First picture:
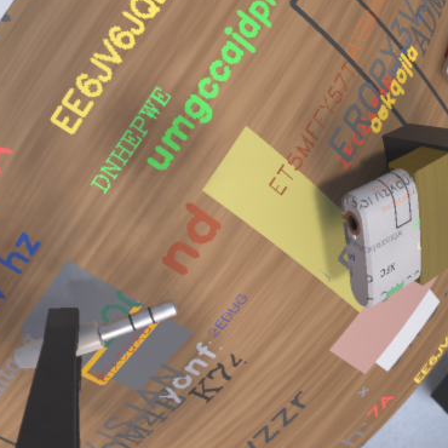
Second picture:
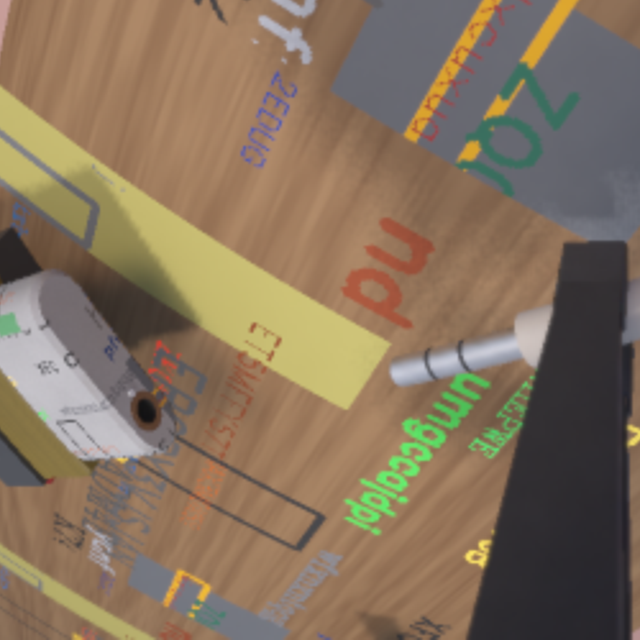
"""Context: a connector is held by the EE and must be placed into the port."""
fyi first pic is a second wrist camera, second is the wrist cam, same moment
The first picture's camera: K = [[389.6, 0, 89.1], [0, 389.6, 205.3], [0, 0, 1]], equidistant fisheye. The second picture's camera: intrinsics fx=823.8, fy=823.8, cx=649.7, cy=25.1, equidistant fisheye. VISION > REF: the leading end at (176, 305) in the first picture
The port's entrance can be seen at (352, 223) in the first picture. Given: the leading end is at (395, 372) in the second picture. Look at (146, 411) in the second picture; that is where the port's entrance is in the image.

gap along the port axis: 79 mm
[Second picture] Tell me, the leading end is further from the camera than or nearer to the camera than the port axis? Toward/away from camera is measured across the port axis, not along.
nearer
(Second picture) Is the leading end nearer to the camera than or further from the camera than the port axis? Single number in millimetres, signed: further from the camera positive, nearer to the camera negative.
-2
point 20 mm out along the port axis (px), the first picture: (313, 242)
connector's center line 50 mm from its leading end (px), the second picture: (629, 311)
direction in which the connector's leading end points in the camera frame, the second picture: [-0.92, 0.35, 0.15]
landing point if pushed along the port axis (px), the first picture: (356, 225)
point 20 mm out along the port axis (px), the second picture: (198, 403)
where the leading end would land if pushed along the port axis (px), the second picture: (141, 418)
